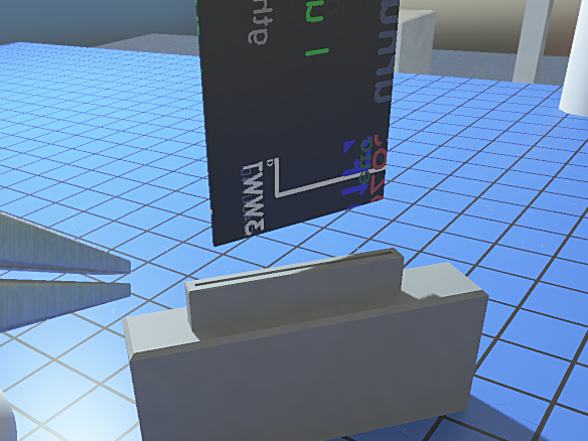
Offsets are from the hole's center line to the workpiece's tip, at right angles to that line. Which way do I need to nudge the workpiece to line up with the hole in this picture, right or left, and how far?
Left, 1.7 mm
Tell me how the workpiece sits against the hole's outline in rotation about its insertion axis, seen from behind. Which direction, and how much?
Counterclockwise, 14 degrees
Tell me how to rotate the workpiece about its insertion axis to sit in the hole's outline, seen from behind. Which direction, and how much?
Clockwise, 14 degrees
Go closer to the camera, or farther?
Closer.
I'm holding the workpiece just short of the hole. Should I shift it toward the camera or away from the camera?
I should shift it toward the camera.
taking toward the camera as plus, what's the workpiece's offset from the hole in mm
-9.8 mm
